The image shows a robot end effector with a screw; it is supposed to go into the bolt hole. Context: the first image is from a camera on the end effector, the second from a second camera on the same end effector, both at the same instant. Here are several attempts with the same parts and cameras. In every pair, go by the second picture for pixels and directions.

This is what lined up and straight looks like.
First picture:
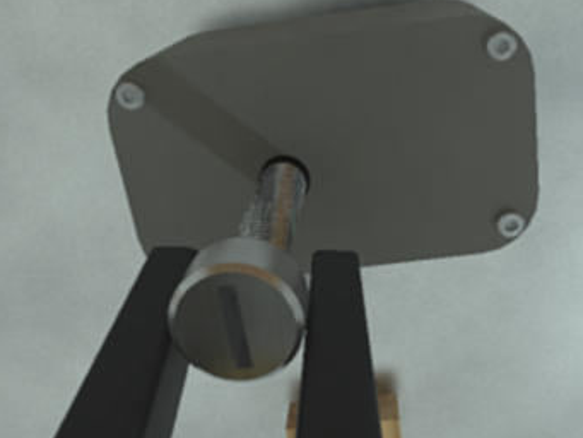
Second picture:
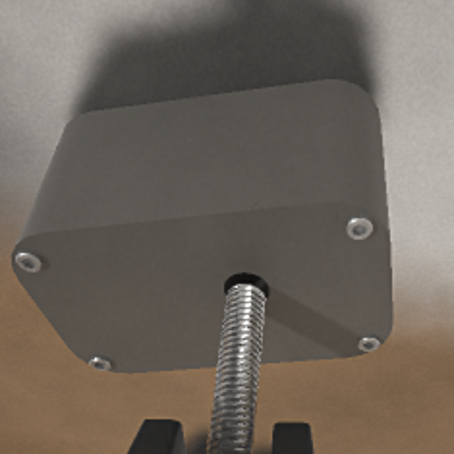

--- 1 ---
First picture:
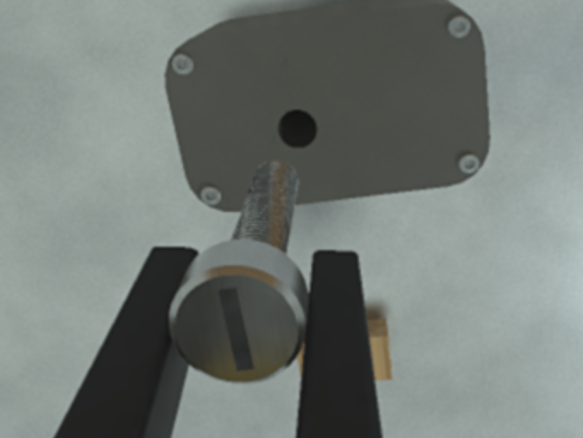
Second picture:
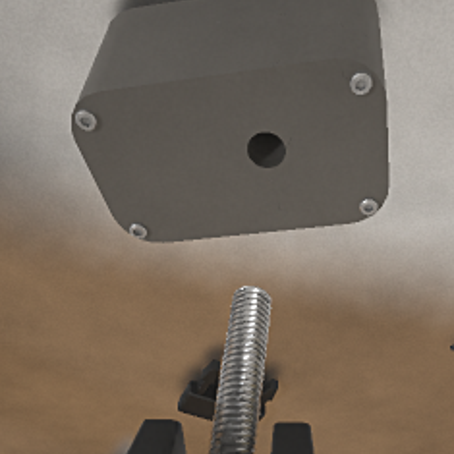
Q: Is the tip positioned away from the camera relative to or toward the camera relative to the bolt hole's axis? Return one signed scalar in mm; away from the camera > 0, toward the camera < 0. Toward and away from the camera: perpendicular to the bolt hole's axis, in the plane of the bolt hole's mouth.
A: 2
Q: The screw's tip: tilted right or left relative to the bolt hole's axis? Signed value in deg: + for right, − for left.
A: 2
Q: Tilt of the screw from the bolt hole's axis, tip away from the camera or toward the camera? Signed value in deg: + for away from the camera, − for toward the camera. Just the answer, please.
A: 1
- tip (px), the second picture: (252, 299)

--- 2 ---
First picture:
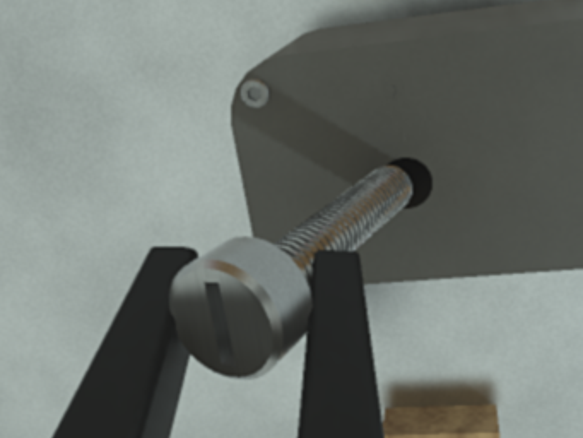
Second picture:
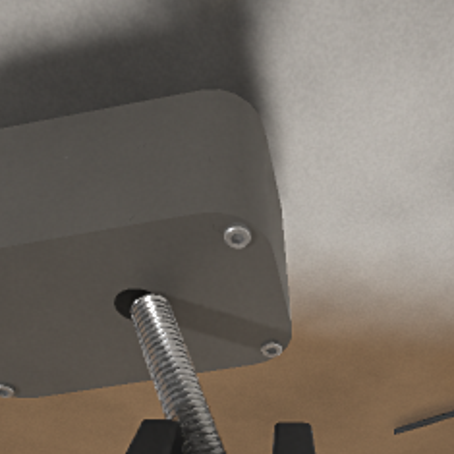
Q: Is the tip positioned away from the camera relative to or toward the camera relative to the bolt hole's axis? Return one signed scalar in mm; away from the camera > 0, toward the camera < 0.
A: -1
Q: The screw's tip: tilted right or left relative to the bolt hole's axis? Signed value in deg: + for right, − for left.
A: -17
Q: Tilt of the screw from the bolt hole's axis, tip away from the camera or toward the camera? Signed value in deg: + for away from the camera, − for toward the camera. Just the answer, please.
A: 6
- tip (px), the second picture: (149, 308)

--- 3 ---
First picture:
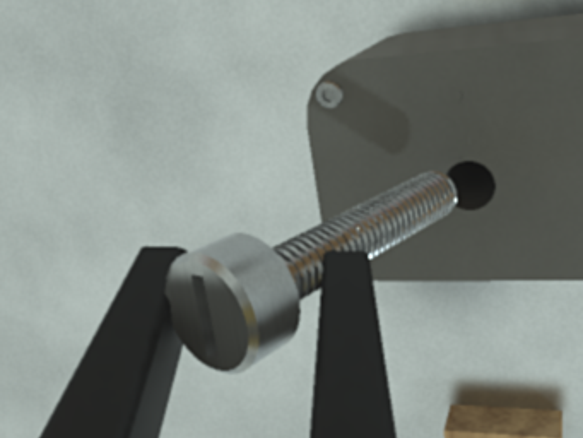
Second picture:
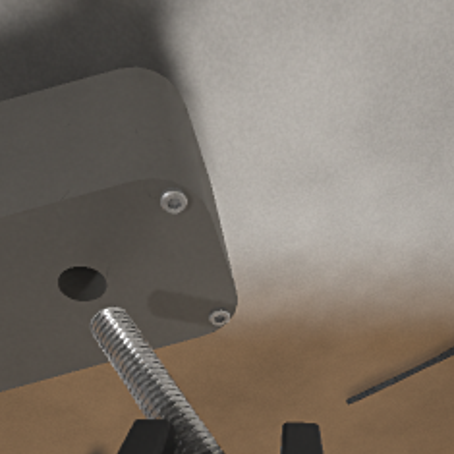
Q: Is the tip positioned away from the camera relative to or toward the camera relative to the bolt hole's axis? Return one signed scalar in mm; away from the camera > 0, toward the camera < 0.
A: 0
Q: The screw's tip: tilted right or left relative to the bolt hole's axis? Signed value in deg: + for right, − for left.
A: -20
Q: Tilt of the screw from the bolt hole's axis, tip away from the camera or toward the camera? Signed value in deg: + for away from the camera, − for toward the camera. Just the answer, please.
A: 6
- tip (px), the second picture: (108, 321)
